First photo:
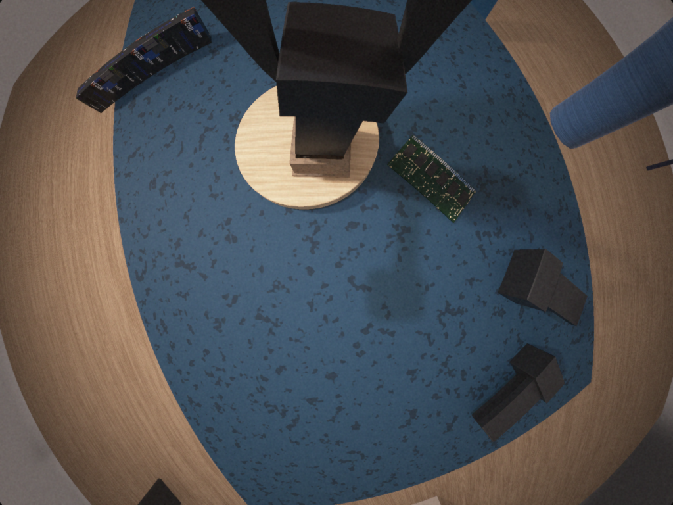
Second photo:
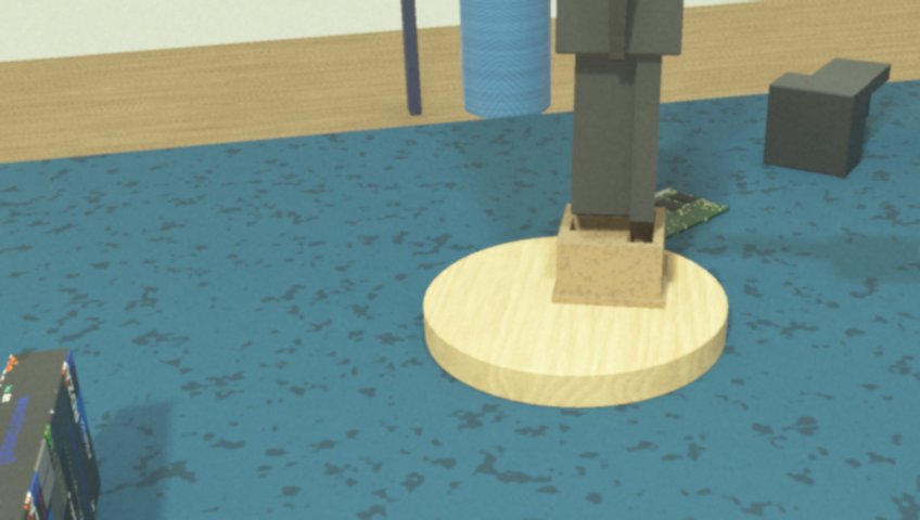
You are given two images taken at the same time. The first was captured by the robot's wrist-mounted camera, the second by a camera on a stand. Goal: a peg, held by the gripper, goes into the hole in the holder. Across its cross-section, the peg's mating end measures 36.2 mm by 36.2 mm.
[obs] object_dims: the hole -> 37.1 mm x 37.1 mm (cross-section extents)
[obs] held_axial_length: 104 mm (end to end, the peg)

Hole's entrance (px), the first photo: [320, 137]
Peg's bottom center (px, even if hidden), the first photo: [319, 133]
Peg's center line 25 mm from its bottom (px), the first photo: [323, 118]
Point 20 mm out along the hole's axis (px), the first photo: [319, 125]
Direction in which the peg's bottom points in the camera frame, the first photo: [-0.15, -0.02, 0.99]
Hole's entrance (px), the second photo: [612, 224]
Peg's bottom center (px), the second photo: [612, 212]
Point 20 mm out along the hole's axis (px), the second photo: [613, 183]
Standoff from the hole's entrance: 5.8 mm
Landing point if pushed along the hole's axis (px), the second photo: [612, 224]
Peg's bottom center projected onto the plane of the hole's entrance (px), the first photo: [320, 137]
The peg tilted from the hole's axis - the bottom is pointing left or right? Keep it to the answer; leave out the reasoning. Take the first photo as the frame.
Left
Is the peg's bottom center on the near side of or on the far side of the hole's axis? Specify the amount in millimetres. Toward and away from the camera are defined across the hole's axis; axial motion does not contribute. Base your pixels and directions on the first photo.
Far side, 0.2 mm
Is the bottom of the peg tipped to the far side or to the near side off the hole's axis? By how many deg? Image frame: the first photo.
Far side, 2°
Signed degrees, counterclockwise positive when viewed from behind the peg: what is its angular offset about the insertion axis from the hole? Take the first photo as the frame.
+2
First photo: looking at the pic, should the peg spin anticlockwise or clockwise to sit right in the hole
clockwise
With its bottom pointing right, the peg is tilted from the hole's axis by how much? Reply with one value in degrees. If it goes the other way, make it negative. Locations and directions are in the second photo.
-1
